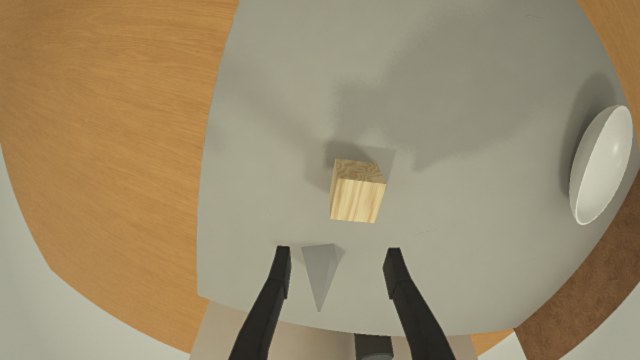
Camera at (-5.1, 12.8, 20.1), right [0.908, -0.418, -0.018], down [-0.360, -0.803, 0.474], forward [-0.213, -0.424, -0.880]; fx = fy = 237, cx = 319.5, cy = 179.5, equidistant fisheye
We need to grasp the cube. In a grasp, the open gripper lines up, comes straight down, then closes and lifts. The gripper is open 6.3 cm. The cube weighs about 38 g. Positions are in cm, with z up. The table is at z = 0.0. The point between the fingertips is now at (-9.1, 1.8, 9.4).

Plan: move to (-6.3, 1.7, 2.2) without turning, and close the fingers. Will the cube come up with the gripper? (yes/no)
yes

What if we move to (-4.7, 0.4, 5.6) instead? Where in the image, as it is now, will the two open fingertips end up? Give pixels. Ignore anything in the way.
(354, 217) and (429, 217)

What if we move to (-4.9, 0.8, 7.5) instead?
(352, 230) and (434, 228)
